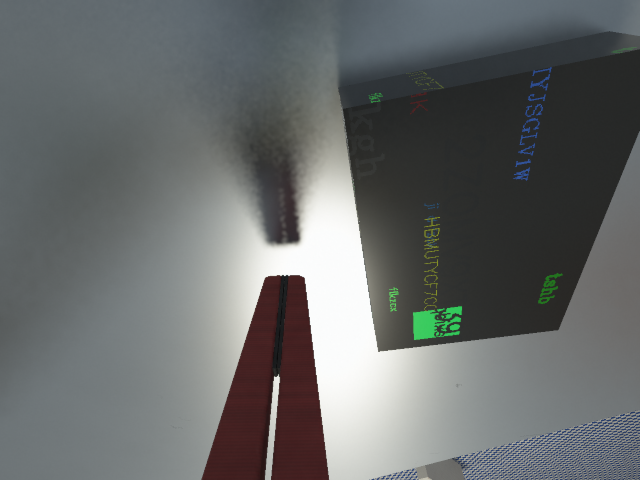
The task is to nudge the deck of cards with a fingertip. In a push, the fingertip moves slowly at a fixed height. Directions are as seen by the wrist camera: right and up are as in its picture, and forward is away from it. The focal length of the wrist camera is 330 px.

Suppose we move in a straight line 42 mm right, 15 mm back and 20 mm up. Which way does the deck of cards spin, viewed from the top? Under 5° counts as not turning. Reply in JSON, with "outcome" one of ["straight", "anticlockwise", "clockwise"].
{"outcome": "clockwise"}

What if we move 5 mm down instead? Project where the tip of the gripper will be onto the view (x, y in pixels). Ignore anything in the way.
(285, 294)

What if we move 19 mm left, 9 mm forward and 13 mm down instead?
(231, 315)

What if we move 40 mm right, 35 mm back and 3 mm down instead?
(460, 312)

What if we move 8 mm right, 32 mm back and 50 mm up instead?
(307, 63)

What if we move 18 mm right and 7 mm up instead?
(342, 256)
